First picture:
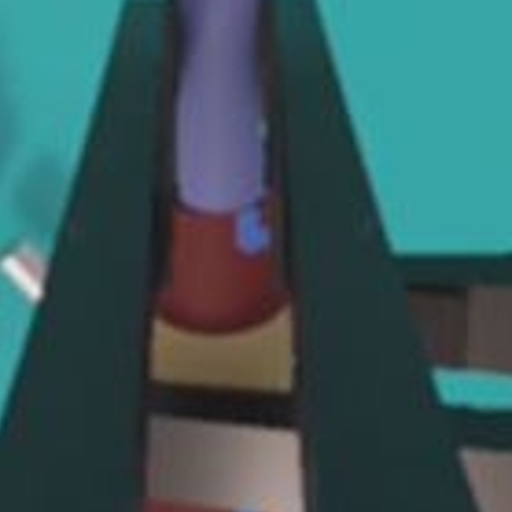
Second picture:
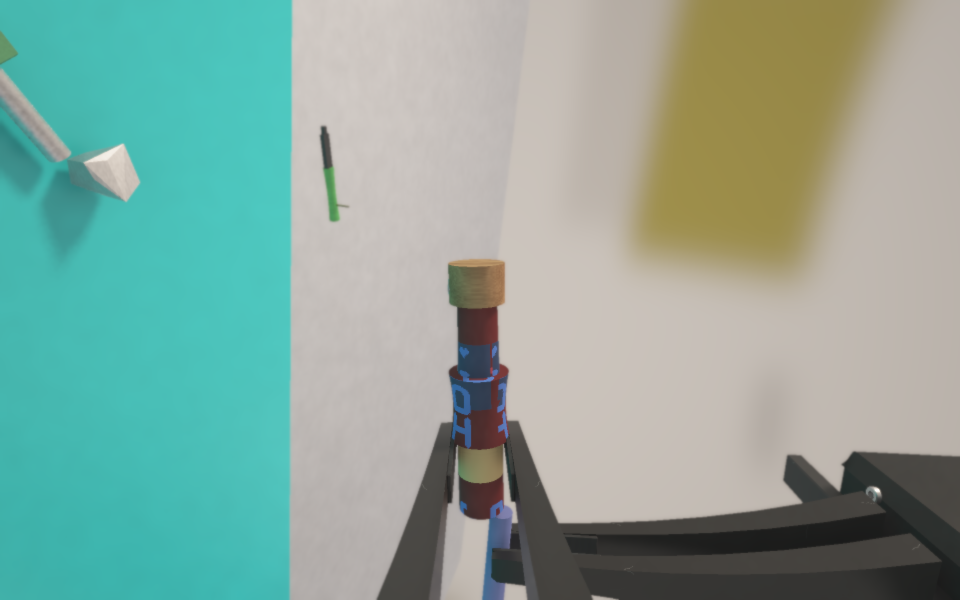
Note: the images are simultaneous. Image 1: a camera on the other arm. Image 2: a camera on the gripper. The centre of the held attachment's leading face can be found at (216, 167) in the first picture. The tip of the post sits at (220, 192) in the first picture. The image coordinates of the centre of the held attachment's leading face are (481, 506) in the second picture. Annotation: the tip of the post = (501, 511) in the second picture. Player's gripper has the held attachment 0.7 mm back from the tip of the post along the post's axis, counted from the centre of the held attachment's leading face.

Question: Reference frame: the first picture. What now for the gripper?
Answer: Tilt the held attachment's rear end 5 degrees toward the camera, pivoting on its leading end. Shift the held attachment 5.9 mm toward the camera. Then guide it straight on.

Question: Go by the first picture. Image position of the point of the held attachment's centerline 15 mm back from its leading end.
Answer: (217, 322)

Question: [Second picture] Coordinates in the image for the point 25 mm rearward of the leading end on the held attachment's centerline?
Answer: (479, 427)

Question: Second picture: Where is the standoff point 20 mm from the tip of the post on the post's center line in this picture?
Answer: (507, 449)

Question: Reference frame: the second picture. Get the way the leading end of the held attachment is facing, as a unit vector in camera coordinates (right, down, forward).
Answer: [0.02, 0.98, 0.21]

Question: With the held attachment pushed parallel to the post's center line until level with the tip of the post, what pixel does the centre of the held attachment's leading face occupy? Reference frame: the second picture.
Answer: (481, 508)

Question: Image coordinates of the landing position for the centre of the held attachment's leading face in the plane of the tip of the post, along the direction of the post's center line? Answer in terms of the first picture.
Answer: (215, 160)

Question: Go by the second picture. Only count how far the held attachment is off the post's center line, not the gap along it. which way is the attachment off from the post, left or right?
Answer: left

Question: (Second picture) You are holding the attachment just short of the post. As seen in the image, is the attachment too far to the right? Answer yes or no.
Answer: No
